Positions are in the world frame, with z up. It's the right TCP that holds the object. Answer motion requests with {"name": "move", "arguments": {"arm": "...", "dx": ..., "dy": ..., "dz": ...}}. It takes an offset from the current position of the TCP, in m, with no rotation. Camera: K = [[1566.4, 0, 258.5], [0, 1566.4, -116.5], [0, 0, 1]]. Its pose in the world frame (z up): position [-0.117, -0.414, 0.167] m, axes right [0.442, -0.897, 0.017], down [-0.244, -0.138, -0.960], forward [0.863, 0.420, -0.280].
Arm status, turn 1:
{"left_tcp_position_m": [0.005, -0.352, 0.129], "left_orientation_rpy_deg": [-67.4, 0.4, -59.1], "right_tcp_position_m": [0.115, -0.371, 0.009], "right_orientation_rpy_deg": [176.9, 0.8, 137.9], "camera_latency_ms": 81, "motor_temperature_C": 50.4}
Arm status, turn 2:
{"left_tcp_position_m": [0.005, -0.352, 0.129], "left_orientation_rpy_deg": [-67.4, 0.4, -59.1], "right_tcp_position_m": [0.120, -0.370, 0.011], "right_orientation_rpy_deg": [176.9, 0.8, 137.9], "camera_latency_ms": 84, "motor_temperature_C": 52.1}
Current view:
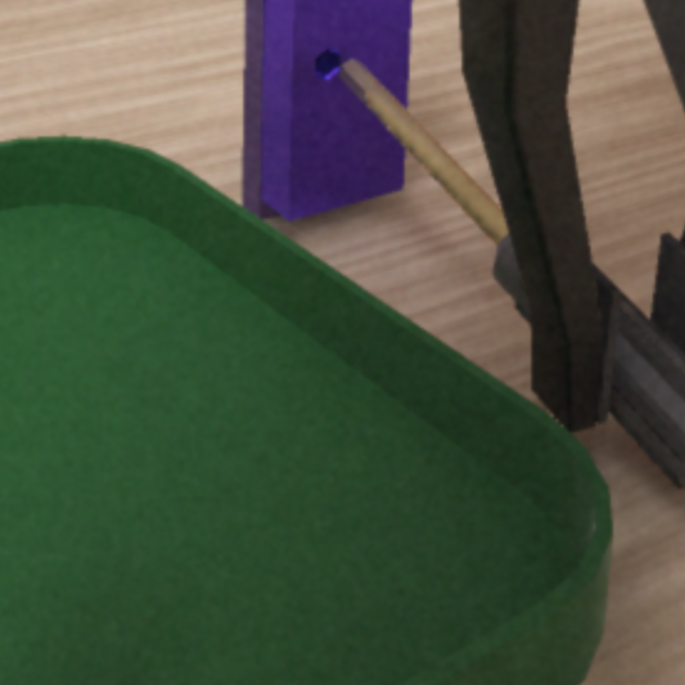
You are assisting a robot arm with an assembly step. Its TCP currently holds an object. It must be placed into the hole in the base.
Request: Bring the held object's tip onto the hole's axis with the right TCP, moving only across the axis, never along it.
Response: {"name": "move", "arguments": {"arm": "right", "dx": -0.004, "dy": 0.002, "dz": 0.001}}
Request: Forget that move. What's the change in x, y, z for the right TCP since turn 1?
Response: [0.005, 0.001, 0.002]
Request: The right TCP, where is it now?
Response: [0.120, -0.370, 0.011]
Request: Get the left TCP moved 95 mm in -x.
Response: {"name": "move", "arguments": {"arm": "left", "dx": -0.095, "dy": 0.000, "dz": 0.000}}
